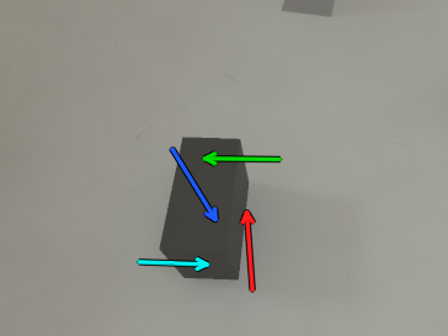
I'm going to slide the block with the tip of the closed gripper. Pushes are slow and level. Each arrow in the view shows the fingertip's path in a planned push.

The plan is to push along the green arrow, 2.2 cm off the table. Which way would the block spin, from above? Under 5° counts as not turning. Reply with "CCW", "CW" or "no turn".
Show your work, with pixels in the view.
The push goes from (279, 159) to (205, 158).
In the view, it goes mostly left.
The center of mass is at (211, 210).
The push's line passes above the center of mass.
Pushing left, above the center of mass, turns it counterclockwise.
Answer: CCW
